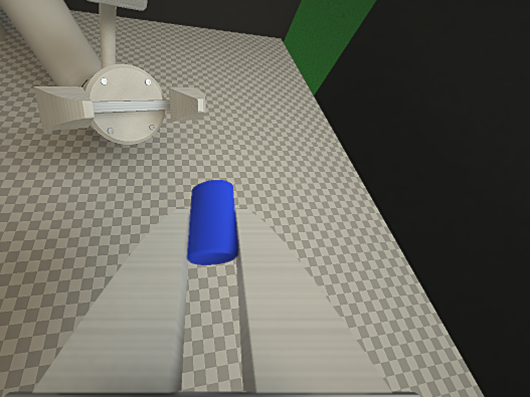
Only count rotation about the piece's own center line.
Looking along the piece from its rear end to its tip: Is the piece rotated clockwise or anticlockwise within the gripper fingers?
Anticlockwise
